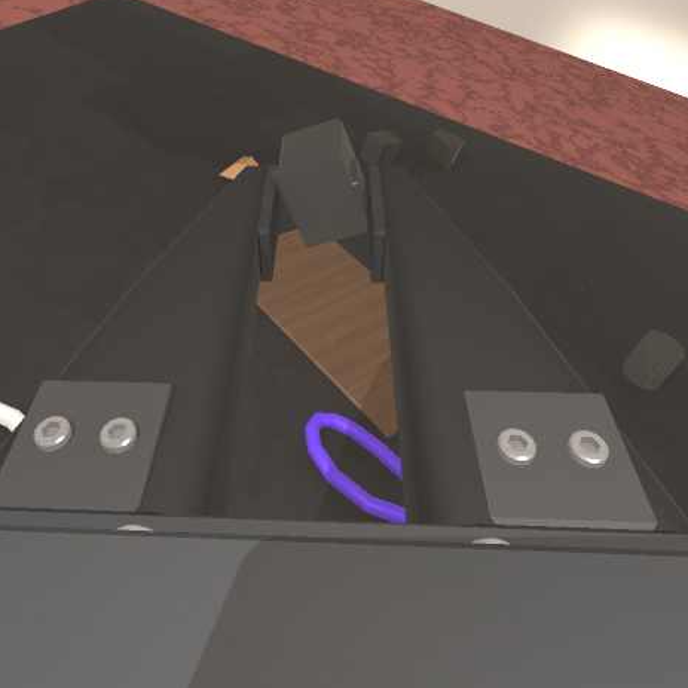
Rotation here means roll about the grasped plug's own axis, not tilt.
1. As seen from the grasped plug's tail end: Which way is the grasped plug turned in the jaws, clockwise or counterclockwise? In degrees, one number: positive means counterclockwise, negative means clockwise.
20
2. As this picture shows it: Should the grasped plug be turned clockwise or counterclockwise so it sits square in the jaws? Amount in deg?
Clockwise, 20°
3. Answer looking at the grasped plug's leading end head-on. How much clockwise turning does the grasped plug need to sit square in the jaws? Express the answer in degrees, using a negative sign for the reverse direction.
-20
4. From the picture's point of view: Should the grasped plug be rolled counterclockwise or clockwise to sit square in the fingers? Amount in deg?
Clockwise, 20°
